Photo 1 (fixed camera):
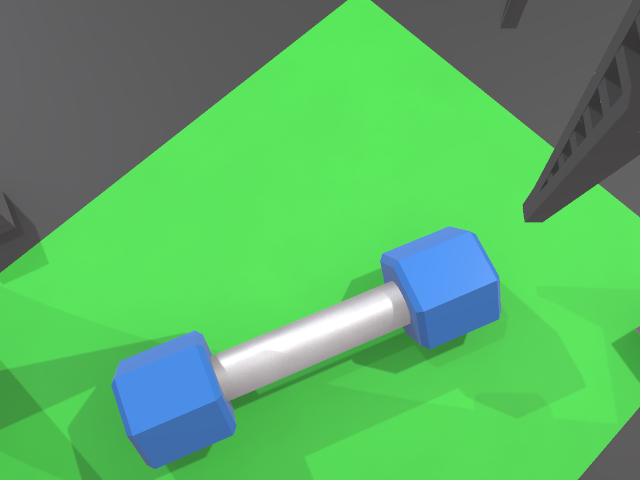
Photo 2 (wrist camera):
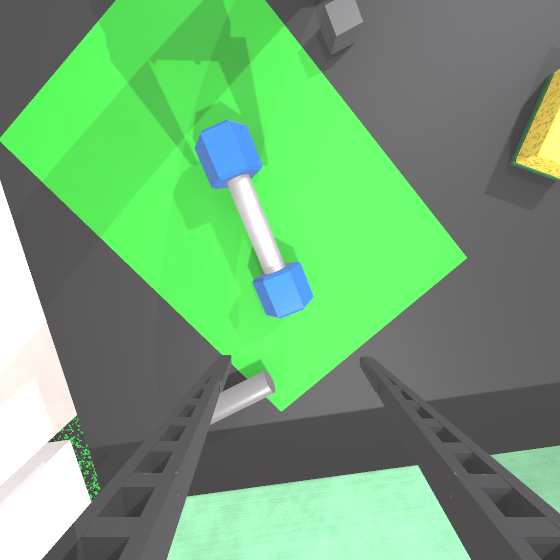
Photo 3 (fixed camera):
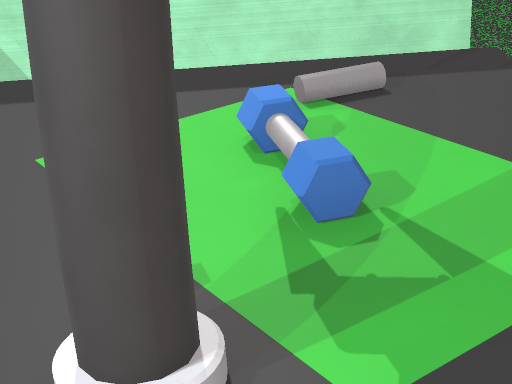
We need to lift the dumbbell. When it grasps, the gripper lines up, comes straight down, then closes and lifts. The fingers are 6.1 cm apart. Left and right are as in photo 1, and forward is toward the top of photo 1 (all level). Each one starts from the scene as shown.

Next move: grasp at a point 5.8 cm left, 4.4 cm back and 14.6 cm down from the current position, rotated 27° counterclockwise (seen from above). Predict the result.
The fingers miss it, and close on air.

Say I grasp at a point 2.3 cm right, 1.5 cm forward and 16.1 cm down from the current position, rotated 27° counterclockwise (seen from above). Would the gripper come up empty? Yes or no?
Yes

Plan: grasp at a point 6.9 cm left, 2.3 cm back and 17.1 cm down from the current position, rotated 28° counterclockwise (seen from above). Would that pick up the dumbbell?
Yes.
